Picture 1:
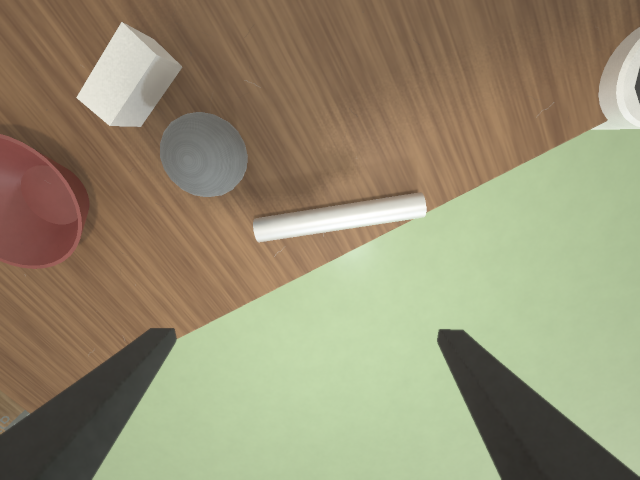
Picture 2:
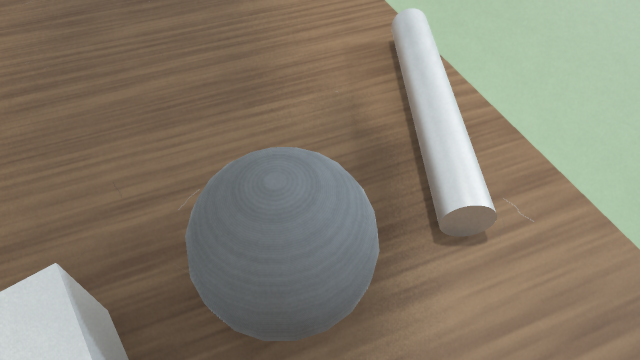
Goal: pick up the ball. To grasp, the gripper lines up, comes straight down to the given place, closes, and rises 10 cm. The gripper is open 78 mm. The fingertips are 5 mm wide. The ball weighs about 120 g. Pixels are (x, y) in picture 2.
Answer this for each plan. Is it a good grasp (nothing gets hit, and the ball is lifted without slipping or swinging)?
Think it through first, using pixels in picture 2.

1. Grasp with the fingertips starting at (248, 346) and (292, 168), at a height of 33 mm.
Way in: clear.
The fingers overlap it by 39 mm from their tips.
Width at the pads: 71 mm
Once gripped, the pads press on it about 10° from head-on.
Weight: about 120 g
Center of mass: (284, 240), 5 mm horizontally from the middle of where it's gripped
The pads can hold that.
Answer: Yes.
